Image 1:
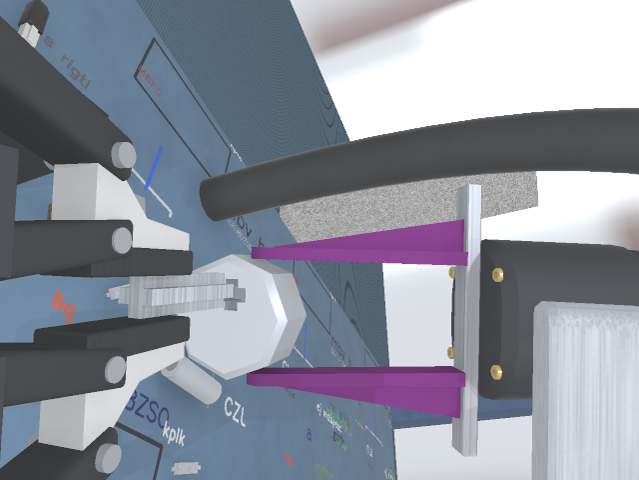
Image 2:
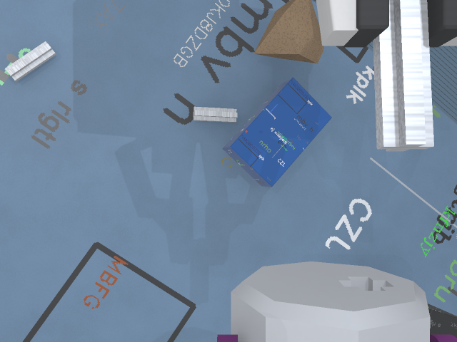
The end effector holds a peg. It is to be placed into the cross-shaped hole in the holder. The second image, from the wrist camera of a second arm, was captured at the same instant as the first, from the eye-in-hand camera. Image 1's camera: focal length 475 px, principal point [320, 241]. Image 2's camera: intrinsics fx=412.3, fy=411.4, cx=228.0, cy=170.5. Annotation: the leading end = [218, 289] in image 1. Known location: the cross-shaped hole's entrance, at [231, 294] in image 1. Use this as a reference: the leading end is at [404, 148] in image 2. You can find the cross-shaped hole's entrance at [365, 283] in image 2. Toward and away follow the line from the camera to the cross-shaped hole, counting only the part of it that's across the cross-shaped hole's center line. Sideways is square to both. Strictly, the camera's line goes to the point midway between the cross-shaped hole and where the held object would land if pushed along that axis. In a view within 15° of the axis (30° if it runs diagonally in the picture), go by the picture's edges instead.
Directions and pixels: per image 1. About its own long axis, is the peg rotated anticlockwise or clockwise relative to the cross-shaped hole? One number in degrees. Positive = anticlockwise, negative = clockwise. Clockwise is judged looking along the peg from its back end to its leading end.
0
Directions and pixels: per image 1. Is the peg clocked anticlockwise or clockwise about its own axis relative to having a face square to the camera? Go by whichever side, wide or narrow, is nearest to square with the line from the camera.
Clockwise
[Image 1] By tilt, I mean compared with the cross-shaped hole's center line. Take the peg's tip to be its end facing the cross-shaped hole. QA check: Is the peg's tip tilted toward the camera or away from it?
The tip is tilted 6° toward the camera.
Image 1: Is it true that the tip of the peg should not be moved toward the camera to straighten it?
Yes
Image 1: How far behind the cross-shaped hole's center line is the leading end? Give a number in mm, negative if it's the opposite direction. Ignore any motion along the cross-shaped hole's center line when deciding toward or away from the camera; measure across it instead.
-11.7
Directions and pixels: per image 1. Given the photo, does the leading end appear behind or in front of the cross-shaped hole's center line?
In front
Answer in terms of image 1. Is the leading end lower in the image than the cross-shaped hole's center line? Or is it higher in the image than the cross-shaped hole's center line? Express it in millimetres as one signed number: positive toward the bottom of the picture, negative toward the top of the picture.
-1.8
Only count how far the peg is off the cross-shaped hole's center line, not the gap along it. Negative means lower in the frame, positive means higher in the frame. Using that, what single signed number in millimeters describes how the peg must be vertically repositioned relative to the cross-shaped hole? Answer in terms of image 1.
-1.8 mm
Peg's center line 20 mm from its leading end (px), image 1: [168, 293]
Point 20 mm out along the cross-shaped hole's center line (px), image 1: [198, 298]
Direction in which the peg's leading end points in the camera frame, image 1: [0.39, 0.05, 0.92]
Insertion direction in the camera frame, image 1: [0.30, 0.05, 0.95]
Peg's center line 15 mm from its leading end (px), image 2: [401, 69]
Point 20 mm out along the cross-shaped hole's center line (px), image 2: [365, 190]
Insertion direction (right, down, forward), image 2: [0.00, 1.00, 0.01]
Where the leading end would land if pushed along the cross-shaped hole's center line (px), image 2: [404, 300]
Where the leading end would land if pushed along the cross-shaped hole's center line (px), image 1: [262, 285]
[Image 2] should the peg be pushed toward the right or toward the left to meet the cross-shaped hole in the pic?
toward the left
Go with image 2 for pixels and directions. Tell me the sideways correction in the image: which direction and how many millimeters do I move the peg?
Left, 7.2 mm
